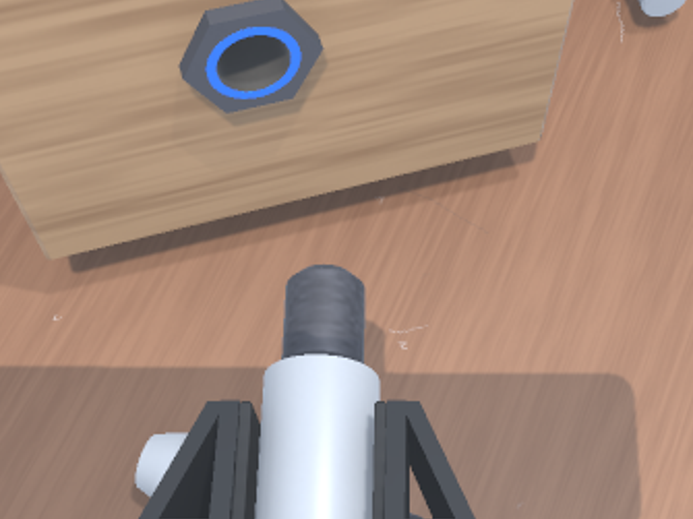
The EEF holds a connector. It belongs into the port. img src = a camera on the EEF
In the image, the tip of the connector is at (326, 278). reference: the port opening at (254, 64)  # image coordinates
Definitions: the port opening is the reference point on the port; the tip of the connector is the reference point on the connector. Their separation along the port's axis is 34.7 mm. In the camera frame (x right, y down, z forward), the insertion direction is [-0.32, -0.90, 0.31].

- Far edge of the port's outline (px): (262, 89)
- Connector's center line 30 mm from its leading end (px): (316, 506)
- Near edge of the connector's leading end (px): (321, 264)
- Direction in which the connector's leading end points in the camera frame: [0.00, -0.94, 0.34]
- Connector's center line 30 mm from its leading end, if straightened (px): (399, 495)
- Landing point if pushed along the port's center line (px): (253, 63)
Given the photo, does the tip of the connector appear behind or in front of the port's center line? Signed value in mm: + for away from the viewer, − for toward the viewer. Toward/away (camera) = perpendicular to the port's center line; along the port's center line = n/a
-0.2
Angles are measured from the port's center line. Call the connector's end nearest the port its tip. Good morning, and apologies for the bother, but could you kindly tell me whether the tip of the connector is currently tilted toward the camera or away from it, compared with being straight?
Away
